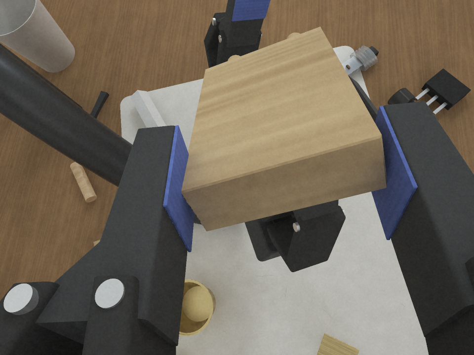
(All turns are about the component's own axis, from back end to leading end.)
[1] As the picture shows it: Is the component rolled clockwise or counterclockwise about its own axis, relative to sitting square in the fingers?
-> counterclockwise
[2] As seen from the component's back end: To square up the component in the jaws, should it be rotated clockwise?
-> yes
